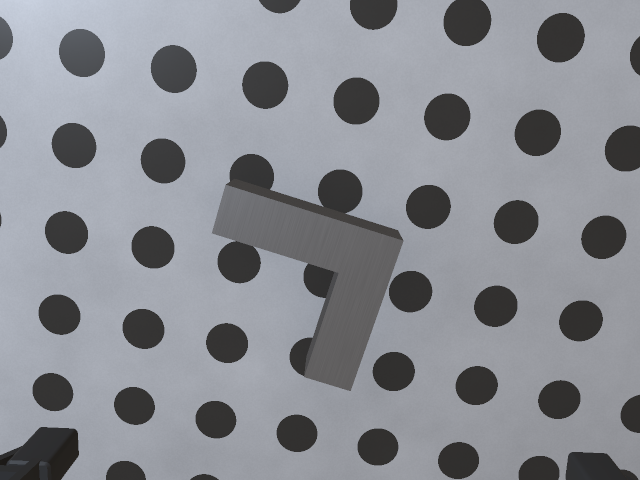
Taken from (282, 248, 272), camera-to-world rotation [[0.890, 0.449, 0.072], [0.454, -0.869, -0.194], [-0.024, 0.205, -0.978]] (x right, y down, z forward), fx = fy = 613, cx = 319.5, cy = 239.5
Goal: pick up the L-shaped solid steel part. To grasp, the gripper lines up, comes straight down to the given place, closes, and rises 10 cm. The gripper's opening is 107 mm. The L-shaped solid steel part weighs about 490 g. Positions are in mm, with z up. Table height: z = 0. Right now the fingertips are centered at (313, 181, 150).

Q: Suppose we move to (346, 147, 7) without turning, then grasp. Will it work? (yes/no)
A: no

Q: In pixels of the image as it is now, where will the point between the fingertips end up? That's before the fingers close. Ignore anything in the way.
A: (356, 374)

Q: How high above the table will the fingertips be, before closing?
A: 7 mm
